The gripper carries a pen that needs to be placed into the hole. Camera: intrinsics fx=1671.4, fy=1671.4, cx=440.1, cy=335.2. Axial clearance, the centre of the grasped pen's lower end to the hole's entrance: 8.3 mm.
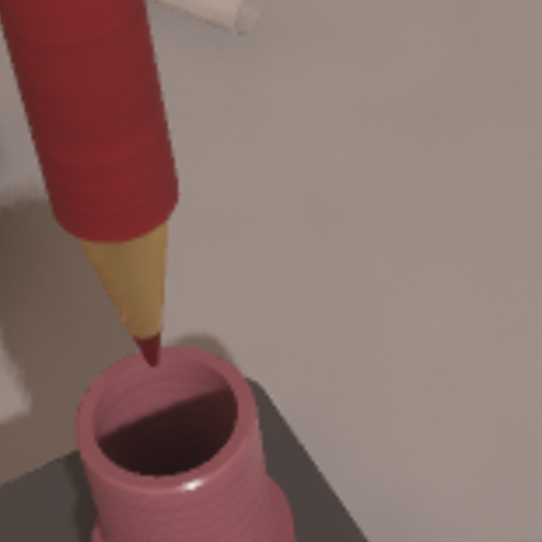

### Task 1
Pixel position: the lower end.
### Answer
[153, 362]
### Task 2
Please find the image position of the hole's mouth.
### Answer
[165, 415]
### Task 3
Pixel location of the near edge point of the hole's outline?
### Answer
[178, 474]
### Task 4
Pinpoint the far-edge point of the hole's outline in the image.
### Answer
[152, 359]
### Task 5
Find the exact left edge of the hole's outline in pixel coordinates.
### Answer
[92, 432]
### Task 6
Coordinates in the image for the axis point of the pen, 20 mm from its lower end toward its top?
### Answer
[120, 215]
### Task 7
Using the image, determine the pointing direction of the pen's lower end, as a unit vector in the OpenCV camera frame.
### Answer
[0.00, 0.61, 0.79]
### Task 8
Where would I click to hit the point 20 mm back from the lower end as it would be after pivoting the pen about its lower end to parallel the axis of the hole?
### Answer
[119, 216]
